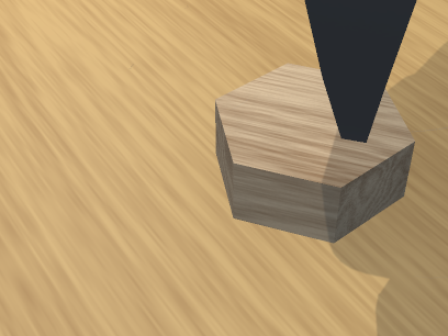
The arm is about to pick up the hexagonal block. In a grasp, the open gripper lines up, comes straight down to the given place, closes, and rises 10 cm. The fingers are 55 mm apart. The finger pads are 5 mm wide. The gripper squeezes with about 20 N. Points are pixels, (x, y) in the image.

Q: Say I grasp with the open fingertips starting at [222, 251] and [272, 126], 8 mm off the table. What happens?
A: A finger hits the hexagonal block on the way in.
